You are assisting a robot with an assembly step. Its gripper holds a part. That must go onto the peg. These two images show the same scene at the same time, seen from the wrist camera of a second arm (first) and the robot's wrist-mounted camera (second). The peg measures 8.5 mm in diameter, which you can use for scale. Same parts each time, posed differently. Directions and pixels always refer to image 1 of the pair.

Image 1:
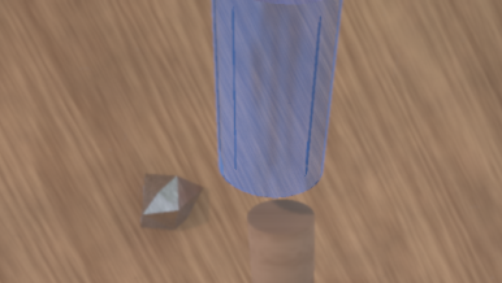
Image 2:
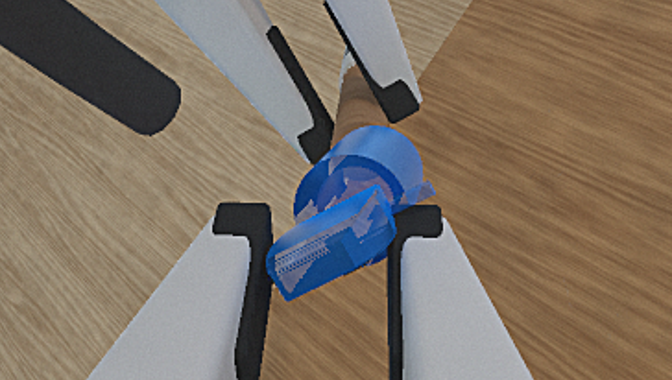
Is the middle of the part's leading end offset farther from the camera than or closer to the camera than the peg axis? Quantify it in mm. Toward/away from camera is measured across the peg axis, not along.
Farther, 2.2 mm

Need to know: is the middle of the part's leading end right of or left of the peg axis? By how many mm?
Left, 1.0 mm

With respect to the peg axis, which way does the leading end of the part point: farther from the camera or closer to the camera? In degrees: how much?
Farther, 8 degrees

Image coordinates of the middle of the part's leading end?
(271,167)

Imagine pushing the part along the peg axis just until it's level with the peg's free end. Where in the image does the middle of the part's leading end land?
(273,207)

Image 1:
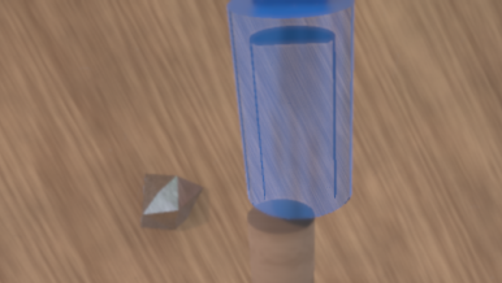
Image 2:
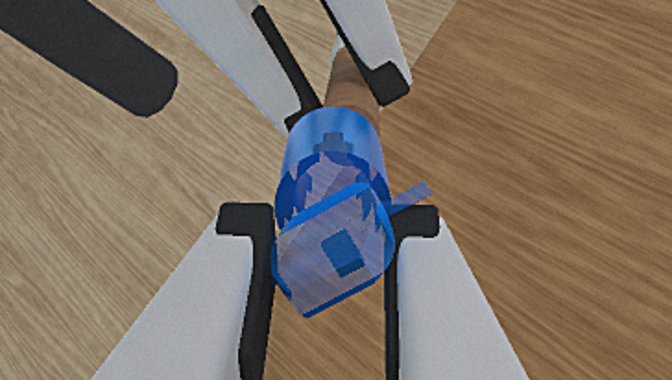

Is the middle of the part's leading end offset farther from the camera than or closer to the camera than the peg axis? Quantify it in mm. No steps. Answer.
Farther, 0.3 mm

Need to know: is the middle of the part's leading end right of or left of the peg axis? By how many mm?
Right, 2.4 mm

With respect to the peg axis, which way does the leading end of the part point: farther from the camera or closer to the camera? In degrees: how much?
Closer, 1 degree

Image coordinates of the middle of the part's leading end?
(300,193)

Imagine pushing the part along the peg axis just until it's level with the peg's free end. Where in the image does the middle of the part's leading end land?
(300,214)

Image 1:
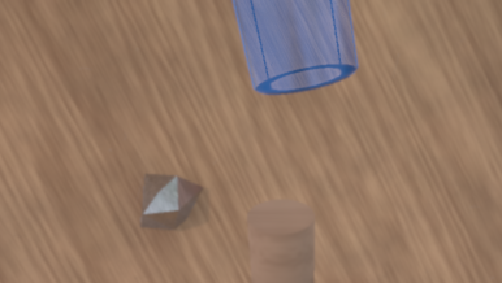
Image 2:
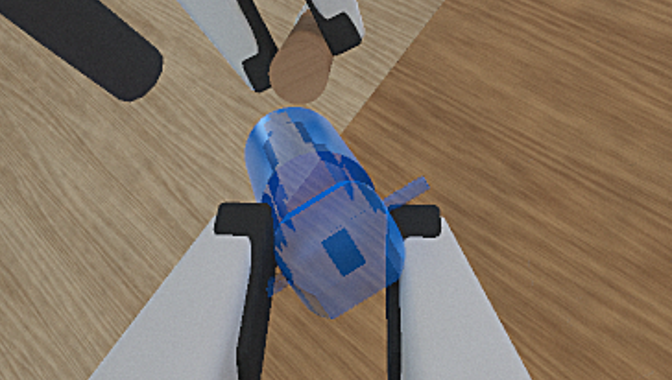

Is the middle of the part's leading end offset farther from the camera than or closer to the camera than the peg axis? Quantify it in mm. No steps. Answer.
Farther, 6.8 mm

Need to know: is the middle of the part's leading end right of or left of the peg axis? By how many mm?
Right, 3.3 mm

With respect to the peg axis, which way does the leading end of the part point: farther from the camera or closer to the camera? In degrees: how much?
Closer, 6 degrees

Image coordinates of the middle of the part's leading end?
(305,78)

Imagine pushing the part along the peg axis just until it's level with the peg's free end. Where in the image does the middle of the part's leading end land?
(305,189)

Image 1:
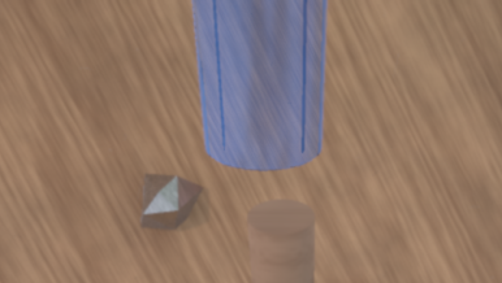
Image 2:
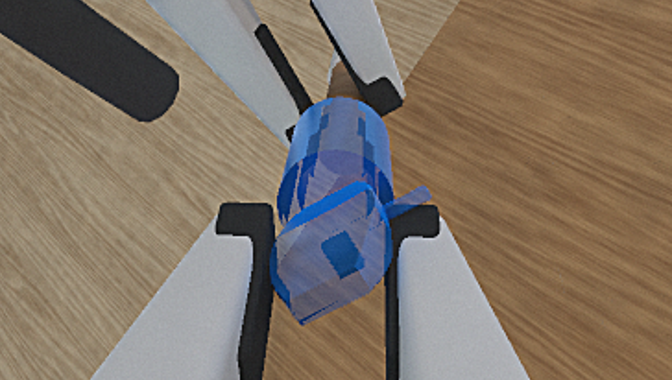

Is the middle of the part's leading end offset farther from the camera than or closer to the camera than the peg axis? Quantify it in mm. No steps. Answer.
Closer, 2.9 mm

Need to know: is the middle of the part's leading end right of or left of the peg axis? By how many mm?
Left, 1.6 mm

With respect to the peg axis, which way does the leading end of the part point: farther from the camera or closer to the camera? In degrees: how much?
Closer, 3 degrees

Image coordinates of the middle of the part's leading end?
(264,148)

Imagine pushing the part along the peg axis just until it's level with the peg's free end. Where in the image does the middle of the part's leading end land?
(268,228)
